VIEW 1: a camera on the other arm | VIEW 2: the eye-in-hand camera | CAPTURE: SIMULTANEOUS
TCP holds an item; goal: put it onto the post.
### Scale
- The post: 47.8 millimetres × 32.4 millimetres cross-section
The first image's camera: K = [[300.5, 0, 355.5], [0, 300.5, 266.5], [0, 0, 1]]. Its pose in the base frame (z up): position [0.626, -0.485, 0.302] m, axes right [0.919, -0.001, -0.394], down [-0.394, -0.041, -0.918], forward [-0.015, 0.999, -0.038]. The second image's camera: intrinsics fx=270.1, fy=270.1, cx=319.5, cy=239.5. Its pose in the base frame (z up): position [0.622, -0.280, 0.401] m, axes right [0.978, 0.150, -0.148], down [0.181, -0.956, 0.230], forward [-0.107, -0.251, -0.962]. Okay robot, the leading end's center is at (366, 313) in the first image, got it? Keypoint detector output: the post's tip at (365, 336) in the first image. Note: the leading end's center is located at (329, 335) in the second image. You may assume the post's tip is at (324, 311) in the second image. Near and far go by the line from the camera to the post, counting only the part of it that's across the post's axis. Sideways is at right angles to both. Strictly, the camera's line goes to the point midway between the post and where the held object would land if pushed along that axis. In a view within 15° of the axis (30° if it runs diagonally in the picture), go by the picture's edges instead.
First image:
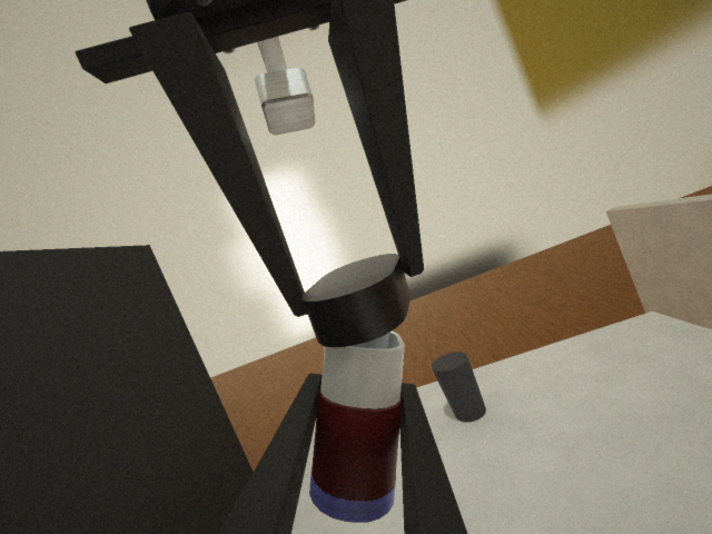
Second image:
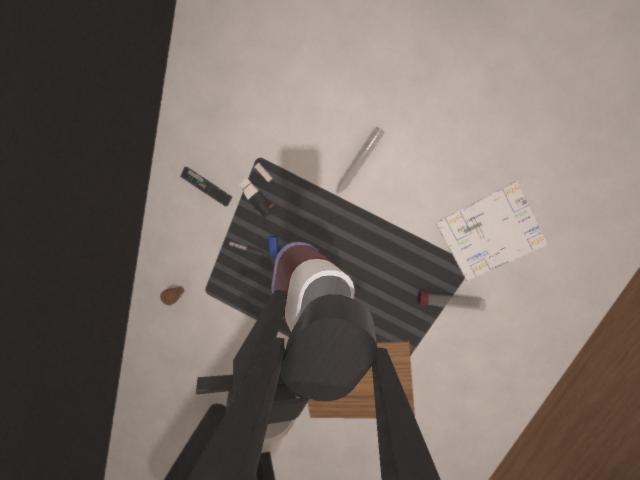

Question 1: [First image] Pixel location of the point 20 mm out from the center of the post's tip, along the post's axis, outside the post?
(369, 290)
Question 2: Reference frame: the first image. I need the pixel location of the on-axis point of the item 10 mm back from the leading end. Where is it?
(359, 291)
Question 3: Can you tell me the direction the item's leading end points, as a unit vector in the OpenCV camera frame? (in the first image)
[0.31, 0.93, 0.20]
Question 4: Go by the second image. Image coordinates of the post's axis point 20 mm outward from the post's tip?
(339, 331)
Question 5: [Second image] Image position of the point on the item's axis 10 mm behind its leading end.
(328, 350)
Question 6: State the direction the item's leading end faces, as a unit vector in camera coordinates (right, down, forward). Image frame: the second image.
[0.08, -0.39, 0.92]
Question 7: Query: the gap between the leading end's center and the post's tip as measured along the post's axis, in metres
0.011
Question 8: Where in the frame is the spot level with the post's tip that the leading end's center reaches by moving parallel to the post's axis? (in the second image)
(321, 324)
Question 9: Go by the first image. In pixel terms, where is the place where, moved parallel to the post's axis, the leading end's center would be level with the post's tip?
(364, 339)
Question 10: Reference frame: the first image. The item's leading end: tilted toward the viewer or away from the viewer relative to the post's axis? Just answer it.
away
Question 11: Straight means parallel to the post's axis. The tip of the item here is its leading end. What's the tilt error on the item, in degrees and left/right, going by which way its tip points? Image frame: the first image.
22° right
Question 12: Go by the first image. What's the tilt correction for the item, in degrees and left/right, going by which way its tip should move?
22° left
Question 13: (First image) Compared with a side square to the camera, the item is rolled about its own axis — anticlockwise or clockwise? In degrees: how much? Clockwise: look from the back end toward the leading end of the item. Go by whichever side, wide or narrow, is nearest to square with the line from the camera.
20° clockwise
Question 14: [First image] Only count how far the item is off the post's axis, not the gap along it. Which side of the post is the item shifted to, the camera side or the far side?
The camera side, 8 mm.
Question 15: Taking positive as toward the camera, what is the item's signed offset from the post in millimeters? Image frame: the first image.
+8 mm
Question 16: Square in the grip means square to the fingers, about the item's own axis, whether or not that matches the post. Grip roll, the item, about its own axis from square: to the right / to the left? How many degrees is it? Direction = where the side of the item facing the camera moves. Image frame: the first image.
23° left
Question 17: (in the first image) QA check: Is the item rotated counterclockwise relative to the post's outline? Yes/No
No
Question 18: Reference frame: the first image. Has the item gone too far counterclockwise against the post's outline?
No
